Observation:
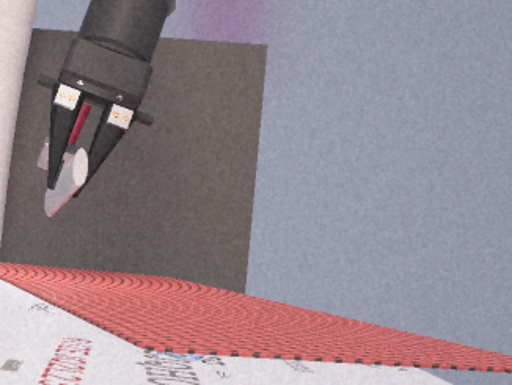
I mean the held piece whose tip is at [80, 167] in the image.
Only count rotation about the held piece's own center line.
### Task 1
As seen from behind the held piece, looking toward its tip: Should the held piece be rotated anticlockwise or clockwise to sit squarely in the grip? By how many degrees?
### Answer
15° anticlockwise

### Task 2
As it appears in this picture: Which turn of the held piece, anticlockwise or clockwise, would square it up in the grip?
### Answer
clockwise

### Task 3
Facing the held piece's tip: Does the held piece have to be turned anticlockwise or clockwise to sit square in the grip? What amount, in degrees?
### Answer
15° clockwise

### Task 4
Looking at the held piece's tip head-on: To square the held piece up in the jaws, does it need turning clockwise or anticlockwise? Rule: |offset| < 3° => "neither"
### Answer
clockwise

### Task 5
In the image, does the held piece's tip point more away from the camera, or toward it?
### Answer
toward
